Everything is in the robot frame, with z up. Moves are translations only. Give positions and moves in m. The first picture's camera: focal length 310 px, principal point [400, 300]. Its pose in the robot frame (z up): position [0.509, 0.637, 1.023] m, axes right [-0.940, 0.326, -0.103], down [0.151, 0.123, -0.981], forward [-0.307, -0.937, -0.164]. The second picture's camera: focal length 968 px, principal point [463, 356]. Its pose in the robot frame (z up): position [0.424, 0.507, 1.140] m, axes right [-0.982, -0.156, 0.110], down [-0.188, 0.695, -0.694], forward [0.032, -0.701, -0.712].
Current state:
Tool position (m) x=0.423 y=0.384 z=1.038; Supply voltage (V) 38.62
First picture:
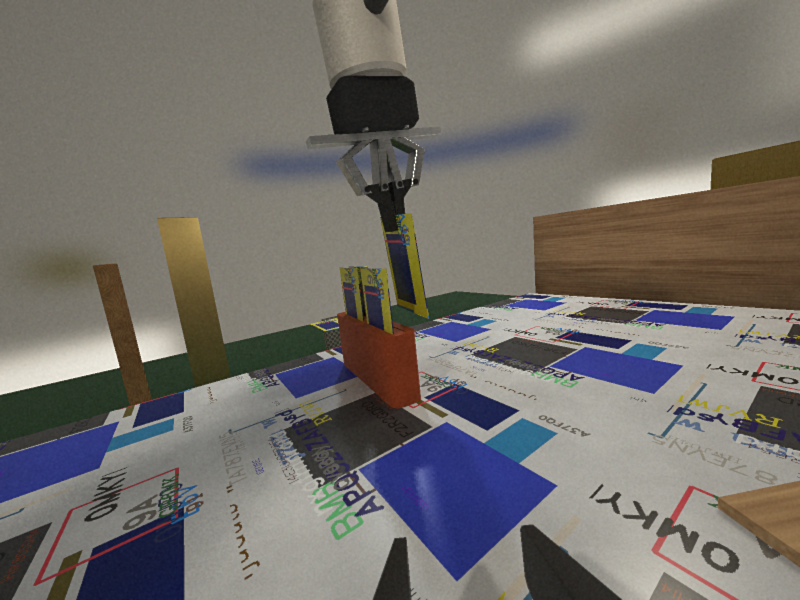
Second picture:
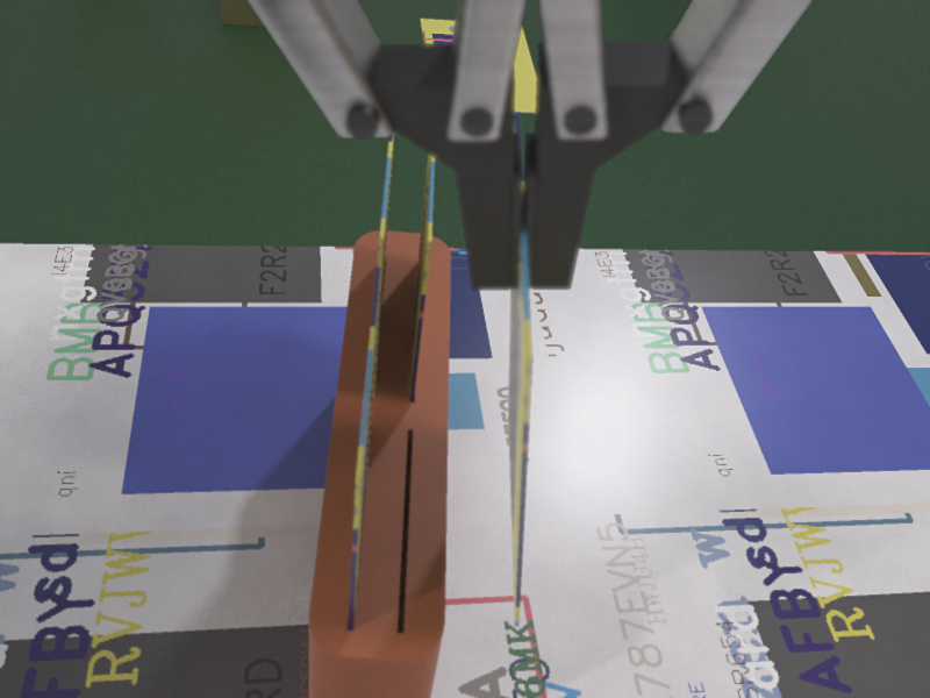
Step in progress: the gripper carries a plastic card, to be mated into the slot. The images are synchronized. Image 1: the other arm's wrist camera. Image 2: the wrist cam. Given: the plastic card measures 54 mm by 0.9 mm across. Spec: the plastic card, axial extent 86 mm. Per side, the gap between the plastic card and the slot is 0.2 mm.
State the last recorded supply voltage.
38.62 V
